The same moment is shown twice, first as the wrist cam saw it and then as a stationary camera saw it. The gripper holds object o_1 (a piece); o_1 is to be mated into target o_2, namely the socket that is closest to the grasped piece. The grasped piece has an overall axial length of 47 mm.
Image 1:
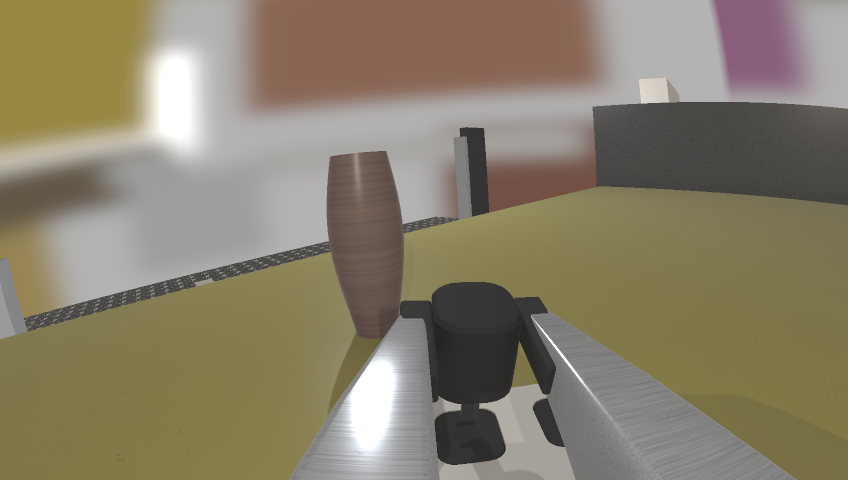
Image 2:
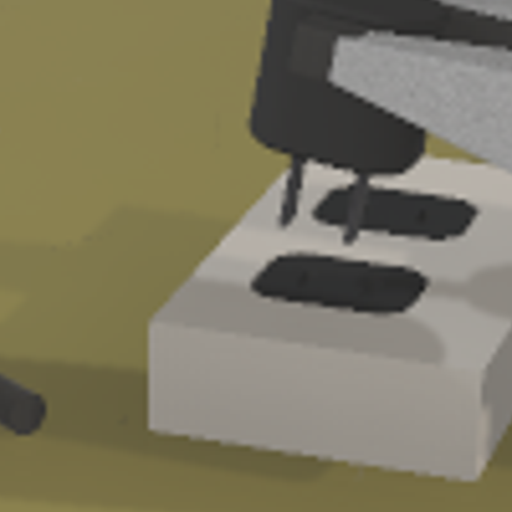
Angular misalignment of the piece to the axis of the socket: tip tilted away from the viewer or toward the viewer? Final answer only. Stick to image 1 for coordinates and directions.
away

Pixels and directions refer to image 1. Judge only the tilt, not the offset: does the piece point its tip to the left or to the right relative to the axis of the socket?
left

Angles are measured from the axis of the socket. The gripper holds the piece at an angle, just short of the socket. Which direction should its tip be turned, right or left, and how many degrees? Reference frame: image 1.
Right, 5 degrees

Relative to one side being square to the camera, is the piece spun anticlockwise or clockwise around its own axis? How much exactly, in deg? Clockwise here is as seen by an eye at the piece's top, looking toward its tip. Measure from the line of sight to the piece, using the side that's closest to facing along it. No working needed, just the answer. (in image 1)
anticlockwise, 11°

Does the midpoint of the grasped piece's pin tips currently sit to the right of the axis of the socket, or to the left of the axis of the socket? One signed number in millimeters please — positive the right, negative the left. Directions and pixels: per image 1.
-0.4

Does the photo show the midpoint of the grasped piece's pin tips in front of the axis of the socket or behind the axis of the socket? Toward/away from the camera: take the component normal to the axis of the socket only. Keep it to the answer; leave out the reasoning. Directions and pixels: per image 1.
behind

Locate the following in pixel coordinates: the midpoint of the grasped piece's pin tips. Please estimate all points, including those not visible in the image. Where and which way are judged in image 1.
[466, 408]

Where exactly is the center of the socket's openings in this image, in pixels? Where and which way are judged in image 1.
[468, 434]

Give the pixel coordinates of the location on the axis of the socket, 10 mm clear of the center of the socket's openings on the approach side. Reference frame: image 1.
[467, 414]

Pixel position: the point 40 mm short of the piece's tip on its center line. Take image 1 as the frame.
[474, 321]

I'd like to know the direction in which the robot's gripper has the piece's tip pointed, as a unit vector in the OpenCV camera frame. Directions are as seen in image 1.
[0.00, 0.94, 0.33]

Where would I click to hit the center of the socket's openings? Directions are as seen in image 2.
[340, 282]

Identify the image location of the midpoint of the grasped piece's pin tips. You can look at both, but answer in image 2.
[318, 232]

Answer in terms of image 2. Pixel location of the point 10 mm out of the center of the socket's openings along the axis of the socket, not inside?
[342, 233]

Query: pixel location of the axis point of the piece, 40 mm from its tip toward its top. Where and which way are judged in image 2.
[358, 30]

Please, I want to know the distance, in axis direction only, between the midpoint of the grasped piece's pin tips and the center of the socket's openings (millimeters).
9.5 mm

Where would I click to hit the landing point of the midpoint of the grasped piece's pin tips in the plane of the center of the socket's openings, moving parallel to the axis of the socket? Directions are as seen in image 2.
[316, 278]

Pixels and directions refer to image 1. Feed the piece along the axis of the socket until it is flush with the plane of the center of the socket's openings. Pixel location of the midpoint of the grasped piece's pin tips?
[467, 426]
